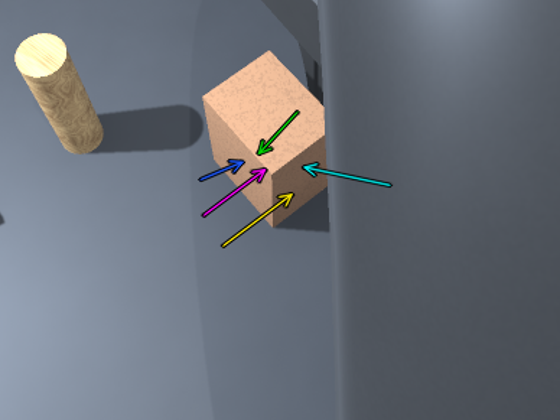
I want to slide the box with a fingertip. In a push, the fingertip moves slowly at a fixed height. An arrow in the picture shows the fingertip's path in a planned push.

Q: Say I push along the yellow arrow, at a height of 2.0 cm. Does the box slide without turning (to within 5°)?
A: No
